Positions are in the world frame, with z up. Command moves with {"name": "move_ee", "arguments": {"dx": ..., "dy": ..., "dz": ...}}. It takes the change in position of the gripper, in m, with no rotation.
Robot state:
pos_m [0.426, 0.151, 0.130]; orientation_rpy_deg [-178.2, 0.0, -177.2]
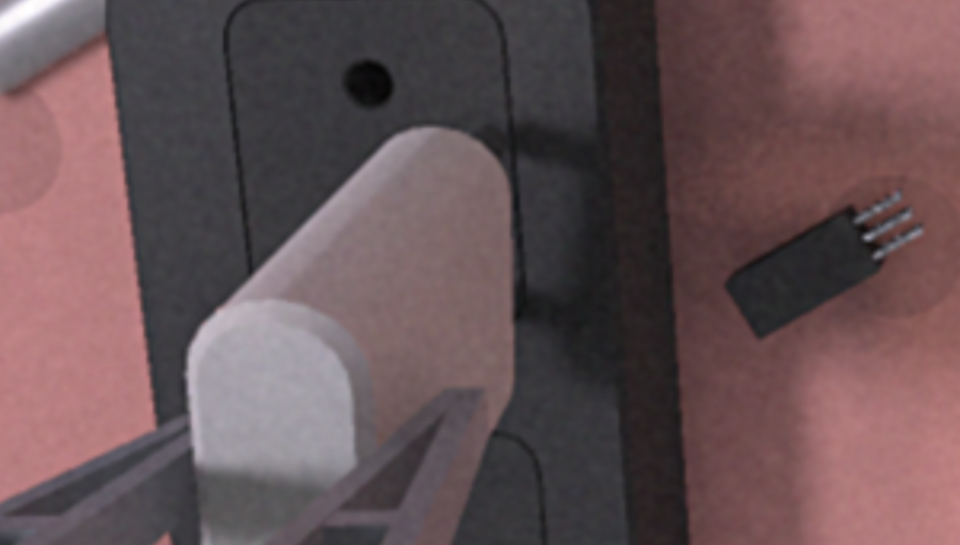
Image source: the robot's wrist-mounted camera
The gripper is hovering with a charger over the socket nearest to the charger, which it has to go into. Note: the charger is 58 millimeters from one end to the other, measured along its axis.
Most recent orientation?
[-178.2, 0.0, -177.2]

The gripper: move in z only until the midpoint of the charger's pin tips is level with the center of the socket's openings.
{"name": "move_ee", "arguments": {"dx": 0.000, "dy": 0.000, "dz": -0.002}}
